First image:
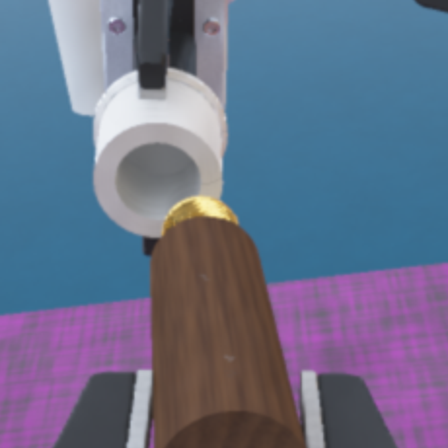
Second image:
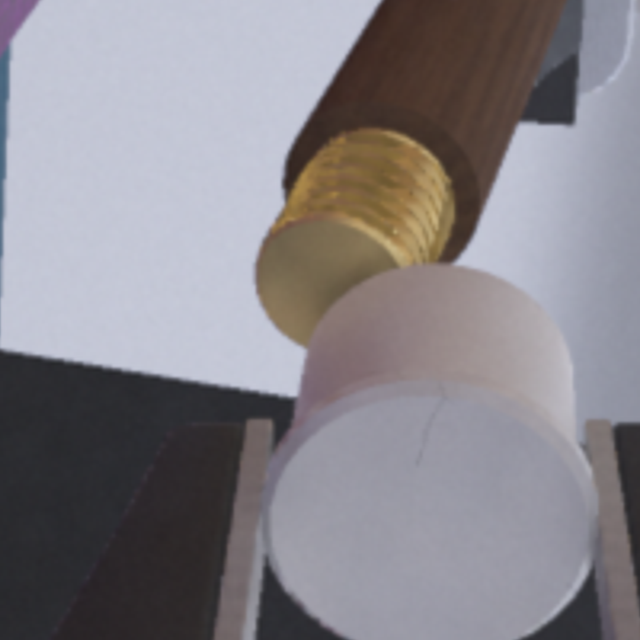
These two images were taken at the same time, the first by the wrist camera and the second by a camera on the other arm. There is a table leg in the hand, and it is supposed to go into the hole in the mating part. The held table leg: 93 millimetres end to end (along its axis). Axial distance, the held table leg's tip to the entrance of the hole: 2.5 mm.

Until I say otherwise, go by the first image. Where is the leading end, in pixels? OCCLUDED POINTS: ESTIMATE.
(200, 232)

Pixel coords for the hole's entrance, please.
(158, 181)

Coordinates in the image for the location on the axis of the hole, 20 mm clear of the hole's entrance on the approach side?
(155, 233)

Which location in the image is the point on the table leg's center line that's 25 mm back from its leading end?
(207, 279)

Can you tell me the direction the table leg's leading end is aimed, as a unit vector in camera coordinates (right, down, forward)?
[-0.09, -0.45, 0.89]

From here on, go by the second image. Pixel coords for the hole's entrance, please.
(437, 383)

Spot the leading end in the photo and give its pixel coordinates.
(332, 290)

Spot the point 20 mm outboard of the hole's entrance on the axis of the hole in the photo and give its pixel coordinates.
(443, 283)

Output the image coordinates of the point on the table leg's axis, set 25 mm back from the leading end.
(392, 171)

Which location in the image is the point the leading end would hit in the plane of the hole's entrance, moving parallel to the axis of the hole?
(330, 303)

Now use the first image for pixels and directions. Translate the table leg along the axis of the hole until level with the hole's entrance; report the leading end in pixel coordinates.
(200, 225)

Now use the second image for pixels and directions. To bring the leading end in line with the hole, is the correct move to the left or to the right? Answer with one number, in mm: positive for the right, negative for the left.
10.7

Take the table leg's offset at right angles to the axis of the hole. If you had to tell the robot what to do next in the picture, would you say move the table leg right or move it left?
I'd say move it right.

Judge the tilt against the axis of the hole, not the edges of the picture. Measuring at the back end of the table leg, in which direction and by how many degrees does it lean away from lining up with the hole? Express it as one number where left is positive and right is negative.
-10°

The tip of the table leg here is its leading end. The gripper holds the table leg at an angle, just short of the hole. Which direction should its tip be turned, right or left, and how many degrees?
Right, 10 degrees

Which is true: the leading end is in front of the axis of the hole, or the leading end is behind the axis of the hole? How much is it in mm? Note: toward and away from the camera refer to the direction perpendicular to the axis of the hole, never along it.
7.3 mm in front

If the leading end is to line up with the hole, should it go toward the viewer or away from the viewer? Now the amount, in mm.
7.3 mm away

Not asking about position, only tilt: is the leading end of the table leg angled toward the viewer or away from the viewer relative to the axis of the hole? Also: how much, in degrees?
3° away

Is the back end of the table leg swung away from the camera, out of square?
No

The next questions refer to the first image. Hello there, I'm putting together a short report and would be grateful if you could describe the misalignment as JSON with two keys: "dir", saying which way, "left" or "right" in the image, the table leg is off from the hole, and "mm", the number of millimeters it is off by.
{"dir": "right", "mm": 8.6}
